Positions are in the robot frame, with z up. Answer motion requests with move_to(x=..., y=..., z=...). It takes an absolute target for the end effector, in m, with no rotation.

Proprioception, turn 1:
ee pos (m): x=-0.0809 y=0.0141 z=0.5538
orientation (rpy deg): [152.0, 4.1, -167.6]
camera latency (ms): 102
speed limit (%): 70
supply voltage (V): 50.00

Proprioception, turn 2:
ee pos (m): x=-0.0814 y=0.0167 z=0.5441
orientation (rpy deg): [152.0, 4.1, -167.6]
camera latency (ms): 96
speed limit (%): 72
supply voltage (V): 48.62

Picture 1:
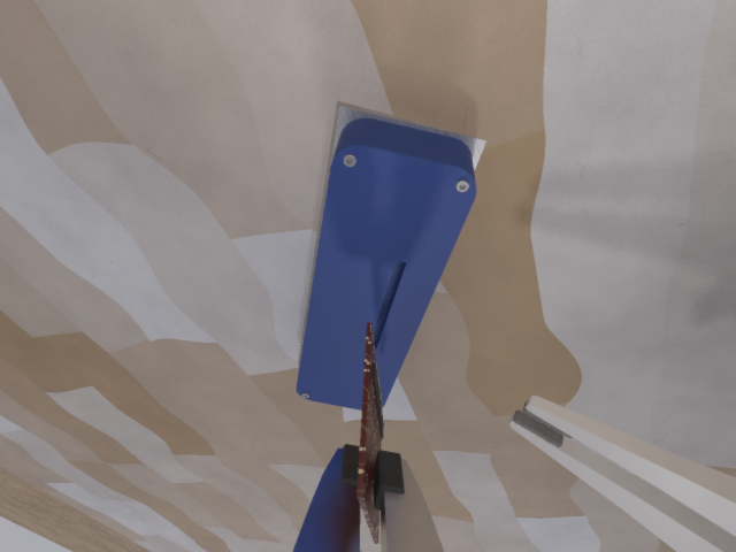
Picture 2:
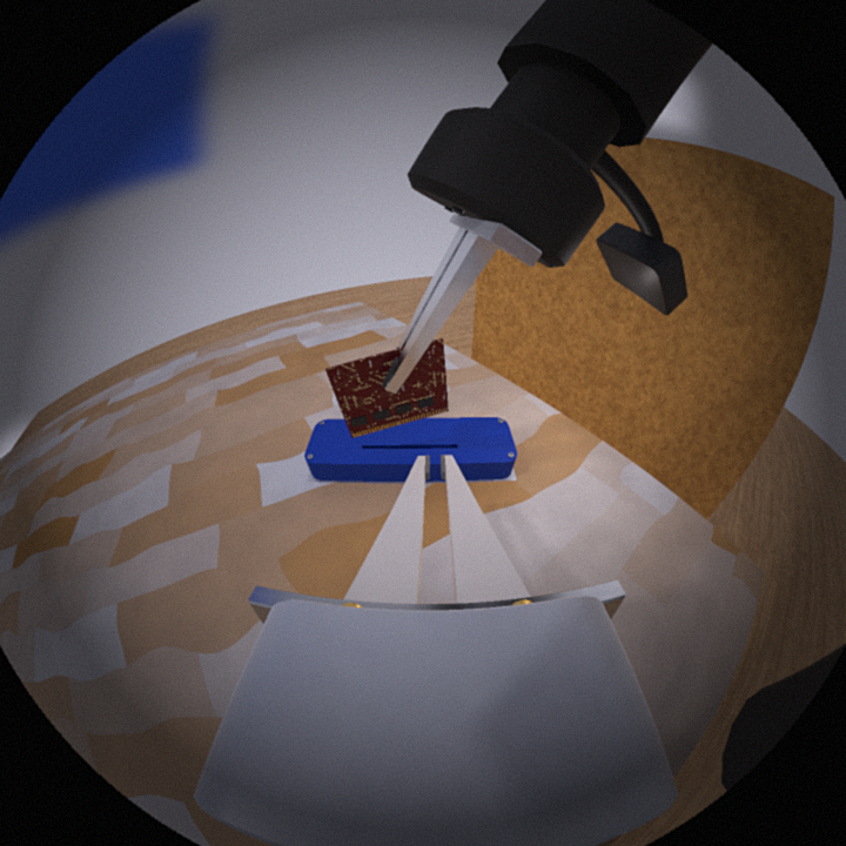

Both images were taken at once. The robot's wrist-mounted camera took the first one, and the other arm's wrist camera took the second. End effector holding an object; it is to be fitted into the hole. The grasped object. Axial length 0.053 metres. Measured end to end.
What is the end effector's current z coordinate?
0.5441 m

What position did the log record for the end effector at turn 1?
x=-0.0809 y=0.0141 z=0.5538
